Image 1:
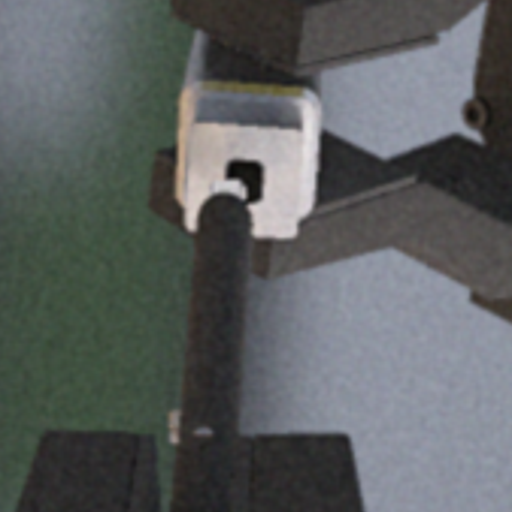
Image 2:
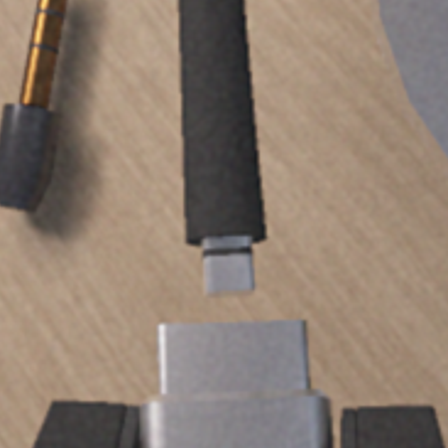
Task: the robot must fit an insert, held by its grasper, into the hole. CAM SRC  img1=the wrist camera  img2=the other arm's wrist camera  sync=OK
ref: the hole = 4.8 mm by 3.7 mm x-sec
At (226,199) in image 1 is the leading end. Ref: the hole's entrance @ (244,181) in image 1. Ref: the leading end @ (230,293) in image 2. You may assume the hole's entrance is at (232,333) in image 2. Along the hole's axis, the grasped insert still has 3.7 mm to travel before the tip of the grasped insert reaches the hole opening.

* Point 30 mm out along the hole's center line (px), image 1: (223,362)
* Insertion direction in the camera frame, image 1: [0.01, -0.32, 0.95]
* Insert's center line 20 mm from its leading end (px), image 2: (215,71)
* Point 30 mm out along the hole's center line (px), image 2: (220,2)
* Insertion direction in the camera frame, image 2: [0.06, 0.89, -0.44]
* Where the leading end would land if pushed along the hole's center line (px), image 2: (231,336)
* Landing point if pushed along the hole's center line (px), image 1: (229,180)
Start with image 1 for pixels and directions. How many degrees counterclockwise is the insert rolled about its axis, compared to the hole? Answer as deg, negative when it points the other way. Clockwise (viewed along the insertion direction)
+4
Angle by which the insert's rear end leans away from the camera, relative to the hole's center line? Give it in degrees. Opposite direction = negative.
+1
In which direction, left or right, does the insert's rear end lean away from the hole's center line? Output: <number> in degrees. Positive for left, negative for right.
-2
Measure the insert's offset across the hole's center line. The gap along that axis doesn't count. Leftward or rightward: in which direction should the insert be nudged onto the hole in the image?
Rightward
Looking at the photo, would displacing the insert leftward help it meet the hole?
No
